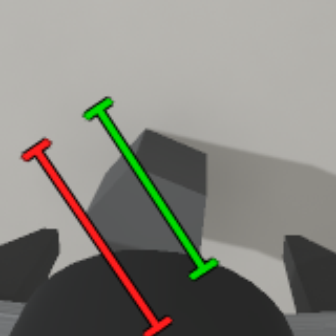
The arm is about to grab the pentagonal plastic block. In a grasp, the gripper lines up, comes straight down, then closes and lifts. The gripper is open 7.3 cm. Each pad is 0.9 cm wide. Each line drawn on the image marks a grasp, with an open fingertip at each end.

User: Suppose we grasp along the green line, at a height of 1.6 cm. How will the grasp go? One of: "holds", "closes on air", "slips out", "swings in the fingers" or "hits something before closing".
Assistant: holds
